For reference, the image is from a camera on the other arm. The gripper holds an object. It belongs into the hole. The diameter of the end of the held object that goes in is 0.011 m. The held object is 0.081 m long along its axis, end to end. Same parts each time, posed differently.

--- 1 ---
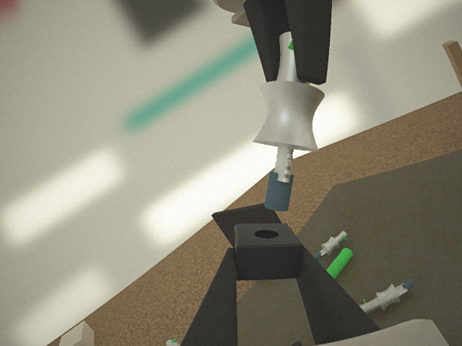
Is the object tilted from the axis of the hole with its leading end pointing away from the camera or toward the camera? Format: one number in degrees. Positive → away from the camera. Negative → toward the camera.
-2
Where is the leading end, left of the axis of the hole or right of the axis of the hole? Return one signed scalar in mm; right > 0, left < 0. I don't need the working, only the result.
3.9
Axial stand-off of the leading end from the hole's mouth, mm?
13.8 mm

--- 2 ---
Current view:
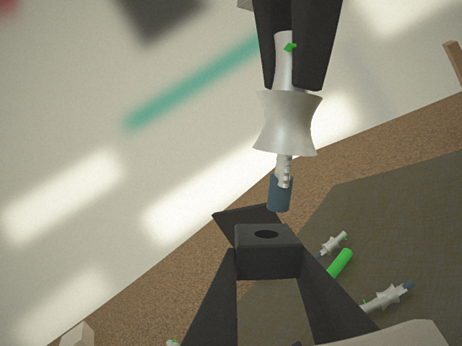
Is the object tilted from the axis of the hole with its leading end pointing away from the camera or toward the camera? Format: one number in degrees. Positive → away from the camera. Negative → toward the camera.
7
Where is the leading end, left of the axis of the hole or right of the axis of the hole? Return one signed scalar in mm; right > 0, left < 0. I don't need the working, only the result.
4.7
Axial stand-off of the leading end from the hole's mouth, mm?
12.0 mm

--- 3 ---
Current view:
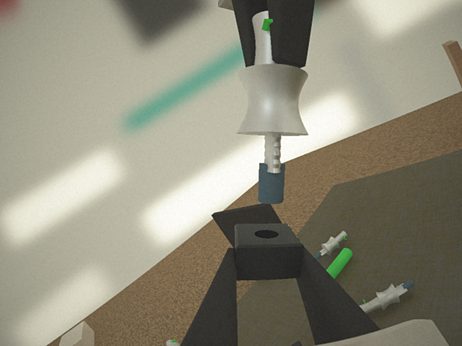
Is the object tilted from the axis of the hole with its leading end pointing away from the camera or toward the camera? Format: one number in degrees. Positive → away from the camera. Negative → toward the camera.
1
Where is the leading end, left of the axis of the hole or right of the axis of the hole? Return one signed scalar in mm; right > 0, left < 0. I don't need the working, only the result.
1.1
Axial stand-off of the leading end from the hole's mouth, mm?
18.3 mm

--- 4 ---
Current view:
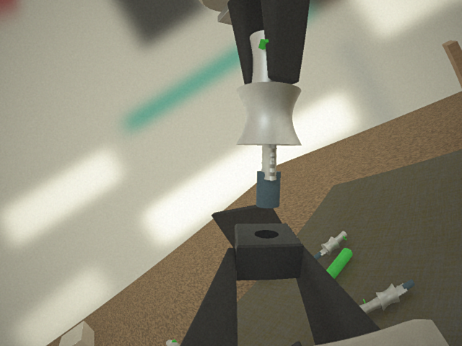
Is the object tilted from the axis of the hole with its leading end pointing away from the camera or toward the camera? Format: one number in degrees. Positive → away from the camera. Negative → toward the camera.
0
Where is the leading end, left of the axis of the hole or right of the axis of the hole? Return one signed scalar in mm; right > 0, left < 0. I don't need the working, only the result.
0.0
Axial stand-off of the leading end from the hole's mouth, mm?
14.1 mm
